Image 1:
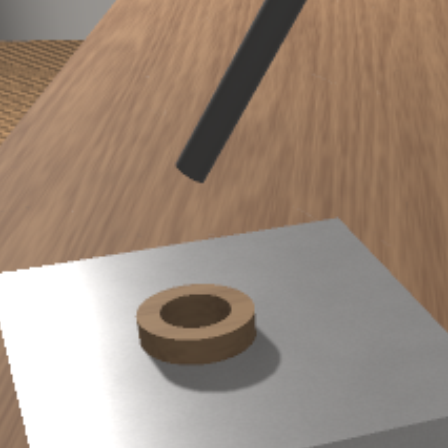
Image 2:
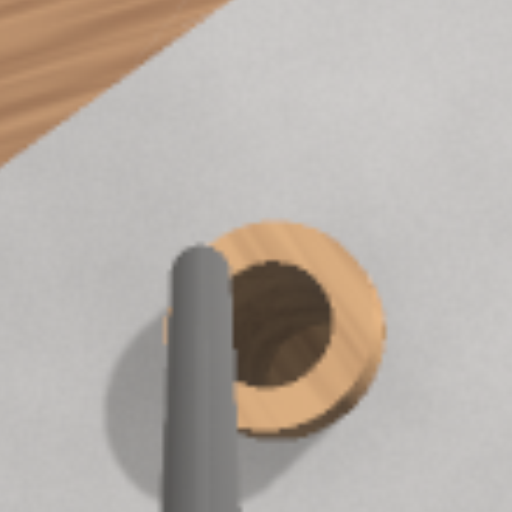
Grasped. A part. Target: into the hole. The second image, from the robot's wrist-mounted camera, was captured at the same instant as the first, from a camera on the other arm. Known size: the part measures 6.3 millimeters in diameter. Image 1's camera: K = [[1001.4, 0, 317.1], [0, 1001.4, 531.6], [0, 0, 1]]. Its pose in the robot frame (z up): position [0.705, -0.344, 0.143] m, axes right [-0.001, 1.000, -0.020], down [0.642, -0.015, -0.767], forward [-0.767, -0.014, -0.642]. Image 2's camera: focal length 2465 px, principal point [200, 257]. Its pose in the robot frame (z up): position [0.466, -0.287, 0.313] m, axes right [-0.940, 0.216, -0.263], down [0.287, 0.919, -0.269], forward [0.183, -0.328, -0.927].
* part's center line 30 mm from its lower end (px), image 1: [271, 26]
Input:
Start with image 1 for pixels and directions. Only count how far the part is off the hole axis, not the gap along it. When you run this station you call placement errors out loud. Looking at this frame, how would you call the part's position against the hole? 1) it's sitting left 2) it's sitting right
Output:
2
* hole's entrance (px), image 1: [195, 310]
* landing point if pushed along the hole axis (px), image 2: [267, 340]
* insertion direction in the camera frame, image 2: [0.26, 0.27, 0.93]
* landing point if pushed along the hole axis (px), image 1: [204, 311]
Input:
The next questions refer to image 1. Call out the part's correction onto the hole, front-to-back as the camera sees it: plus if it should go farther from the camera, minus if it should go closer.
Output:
+0.9 mm
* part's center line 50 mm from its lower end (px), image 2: [200, 432]
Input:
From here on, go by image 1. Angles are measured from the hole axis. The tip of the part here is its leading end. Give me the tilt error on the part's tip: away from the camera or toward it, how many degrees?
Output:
Toward the camera, 2°
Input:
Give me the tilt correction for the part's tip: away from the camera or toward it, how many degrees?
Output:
Away from the camera, 2°
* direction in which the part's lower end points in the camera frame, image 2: [0.00, -0.26, 0.97]
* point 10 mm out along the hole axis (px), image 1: [190, 266]
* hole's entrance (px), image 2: [269, 324]
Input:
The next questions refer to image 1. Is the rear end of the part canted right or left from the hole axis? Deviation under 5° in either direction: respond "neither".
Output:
right
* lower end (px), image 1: [189, 173]
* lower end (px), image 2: [200, 274]
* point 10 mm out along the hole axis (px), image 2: [248, 302]
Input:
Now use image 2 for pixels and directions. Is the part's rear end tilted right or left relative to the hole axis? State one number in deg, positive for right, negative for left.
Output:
13
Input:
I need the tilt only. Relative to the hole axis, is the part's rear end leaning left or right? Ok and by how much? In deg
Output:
right, 13°
